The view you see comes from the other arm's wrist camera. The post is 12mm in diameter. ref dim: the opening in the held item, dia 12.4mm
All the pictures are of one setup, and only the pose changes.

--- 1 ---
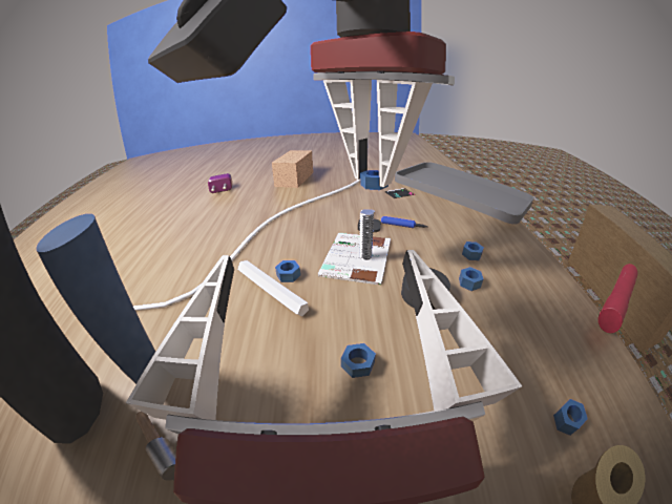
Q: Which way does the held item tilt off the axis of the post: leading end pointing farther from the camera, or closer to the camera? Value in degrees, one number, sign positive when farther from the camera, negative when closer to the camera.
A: -2

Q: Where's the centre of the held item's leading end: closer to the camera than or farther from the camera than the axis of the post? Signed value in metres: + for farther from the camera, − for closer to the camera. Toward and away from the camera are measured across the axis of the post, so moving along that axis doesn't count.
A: -0.0102

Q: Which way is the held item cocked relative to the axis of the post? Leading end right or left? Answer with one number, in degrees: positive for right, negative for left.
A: +1
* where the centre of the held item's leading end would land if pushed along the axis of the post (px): [373, 217]

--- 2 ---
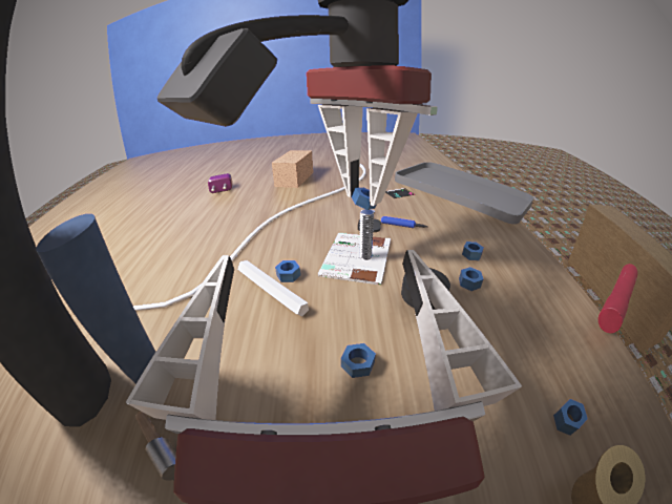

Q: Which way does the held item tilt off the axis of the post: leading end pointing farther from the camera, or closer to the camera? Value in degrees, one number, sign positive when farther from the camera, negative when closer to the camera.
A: +1

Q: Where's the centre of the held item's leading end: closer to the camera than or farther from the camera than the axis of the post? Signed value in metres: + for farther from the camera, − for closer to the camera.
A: +0.0021

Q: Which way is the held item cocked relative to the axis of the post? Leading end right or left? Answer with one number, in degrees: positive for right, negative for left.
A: -21
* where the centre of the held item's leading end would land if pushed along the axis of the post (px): [362, 210]

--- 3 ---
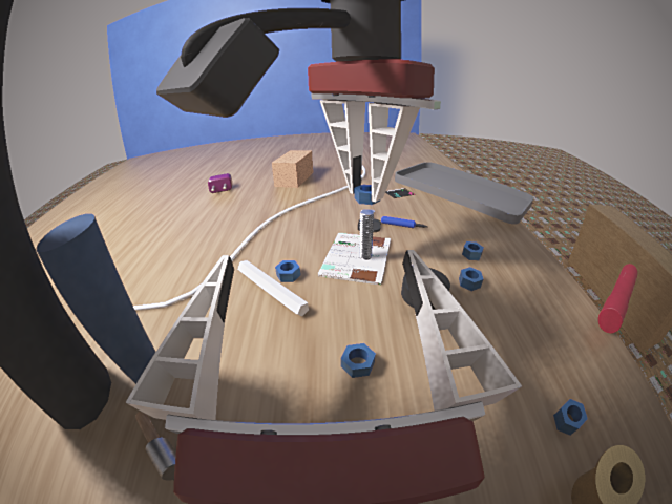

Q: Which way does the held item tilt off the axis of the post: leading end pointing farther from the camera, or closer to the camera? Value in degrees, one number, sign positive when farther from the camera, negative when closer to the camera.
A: 0

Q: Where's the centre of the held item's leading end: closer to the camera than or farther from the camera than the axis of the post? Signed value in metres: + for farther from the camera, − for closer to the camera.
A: 0.0000

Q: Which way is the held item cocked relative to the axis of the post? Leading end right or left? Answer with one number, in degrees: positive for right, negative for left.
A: 0
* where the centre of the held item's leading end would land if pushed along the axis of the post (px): [367, 212]

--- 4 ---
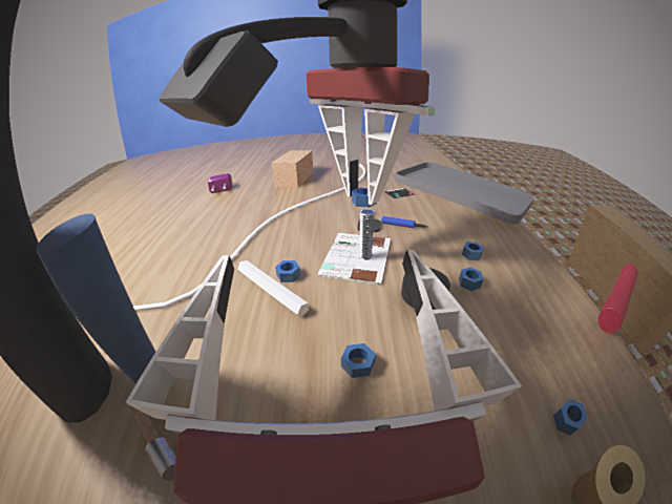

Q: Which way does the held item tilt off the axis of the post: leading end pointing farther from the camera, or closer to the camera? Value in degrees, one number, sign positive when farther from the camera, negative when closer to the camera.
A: 0

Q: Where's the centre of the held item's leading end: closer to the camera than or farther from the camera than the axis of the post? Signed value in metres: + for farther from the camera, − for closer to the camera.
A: +0.0050

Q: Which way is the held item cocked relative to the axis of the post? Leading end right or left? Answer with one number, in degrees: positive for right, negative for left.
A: 0
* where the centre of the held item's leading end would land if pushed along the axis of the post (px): [364, 209]

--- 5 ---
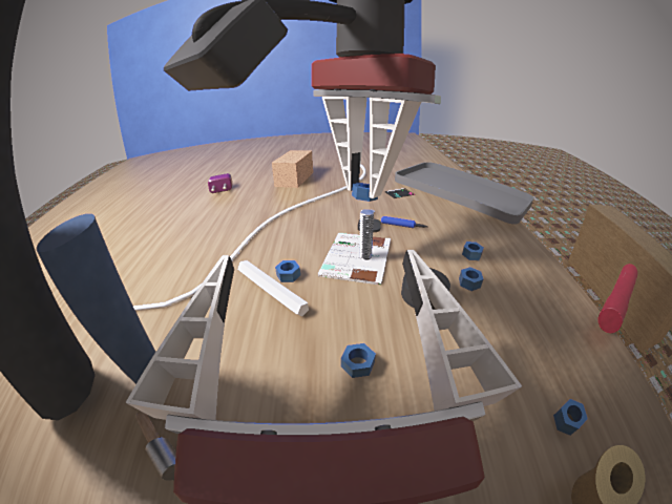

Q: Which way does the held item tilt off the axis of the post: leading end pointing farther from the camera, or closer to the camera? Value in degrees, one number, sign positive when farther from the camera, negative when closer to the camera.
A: -8

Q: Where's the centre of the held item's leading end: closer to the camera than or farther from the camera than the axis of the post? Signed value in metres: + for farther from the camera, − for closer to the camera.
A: -0.0013

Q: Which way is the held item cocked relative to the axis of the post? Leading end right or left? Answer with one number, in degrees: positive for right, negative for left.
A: -6
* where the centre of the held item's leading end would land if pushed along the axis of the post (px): [364, 212]

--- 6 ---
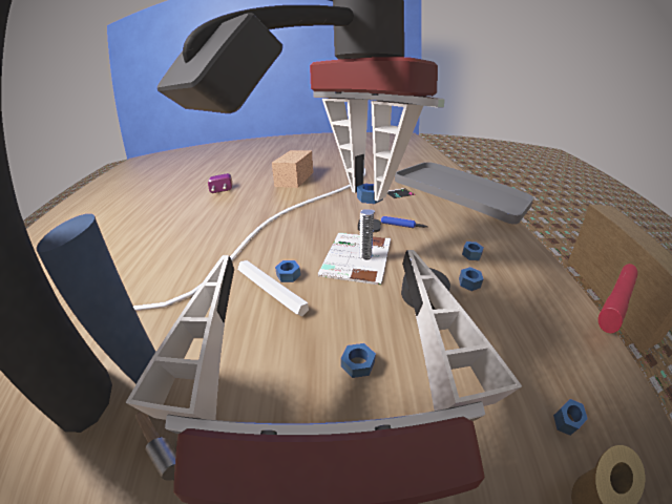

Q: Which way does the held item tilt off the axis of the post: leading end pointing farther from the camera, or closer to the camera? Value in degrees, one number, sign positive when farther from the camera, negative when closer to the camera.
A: 0

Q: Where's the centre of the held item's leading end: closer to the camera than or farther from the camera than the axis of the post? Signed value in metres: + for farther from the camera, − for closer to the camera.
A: -0.0015

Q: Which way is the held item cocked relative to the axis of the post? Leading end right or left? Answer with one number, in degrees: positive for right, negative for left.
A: 0
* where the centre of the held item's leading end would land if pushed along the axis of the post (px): [369, 212]

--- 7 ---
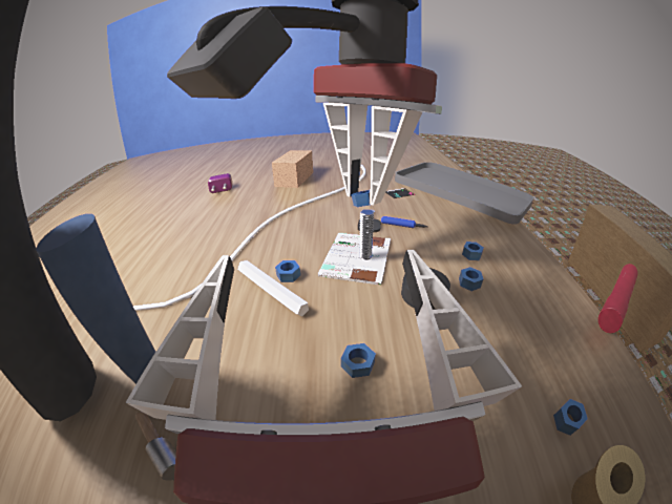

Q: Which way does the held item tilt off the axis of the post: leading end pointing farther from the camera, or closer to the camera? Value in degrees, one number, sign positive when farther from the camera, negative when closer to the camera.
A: -15

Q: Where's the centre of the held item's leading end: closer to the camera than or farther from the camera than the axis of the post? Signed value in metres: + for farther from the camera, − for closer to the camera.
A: -0.0014

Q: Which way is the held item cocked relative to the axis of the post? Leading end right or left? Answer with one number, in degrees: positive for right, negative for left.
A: +13
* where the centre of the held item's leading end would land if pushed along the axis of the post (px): [365, 212]

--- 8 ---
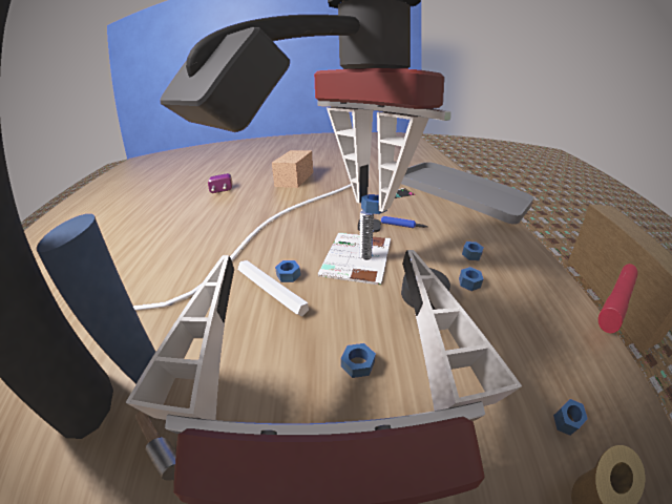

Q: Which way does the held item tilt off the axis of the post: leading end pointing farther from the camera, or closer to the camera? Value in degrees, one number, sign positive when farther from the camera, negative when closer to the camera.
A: -4

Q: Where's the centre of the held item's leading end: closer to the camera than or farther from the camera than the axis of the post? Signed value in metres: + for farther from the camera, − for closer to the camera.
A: -0.0057

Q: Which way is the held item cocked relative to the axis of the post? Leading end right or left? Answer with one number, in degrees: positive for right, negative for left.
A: -2
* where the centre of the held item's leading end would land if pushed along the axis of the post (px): [373, 215]
